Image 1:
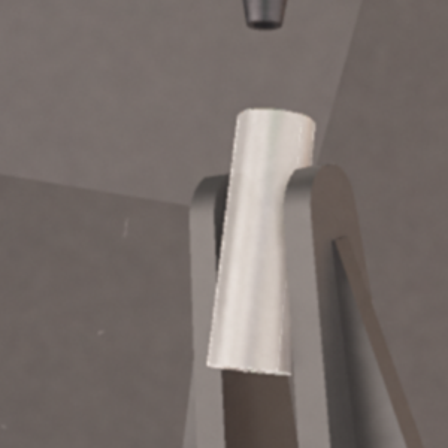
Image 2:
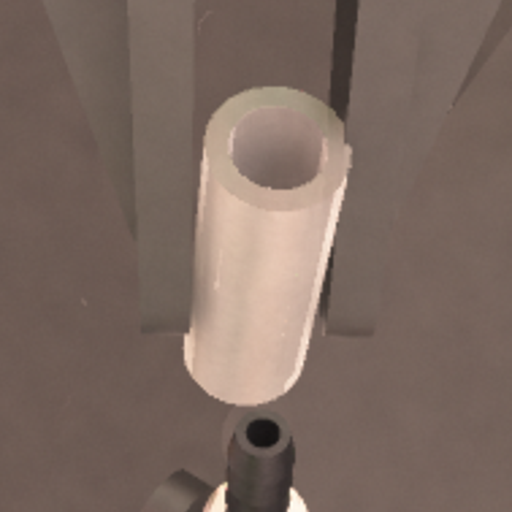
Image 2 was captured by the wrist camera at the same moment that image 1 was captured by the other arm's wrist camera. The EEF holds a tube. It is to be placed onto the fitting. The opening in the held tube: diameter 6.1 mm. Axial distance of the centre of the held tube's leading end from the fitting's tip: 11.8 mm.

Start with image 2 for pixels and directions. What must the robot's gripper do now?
Tilt the tube's back end 3° to the left and 5° away from the viewer, pivoting on its leading end. Shift the tube 2.0 mm to the right. Then push it straight on.
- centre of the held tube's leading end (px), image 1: (276, 118)
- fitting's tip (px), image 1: (264, 25)
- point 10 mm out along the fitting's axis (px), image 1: (262, 104)
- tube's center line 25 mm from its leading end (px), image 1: (252, 343)
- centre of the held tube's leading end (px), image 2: (243, 352)
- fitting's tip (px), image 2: (263, 433)
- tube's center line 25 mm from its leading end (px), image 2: (274, 170)
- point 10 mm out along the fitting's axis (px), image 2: (268, 367)
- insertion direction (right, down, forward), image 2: [-0.07, 0.51, 0.86]
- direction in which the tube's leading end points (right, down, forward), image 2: [-0.12, 0.42, 0.90]
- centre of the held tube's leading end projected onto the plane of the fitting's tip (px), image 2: (239, 431)
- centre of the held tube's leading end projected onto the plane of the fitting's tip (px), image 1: (278, 23)
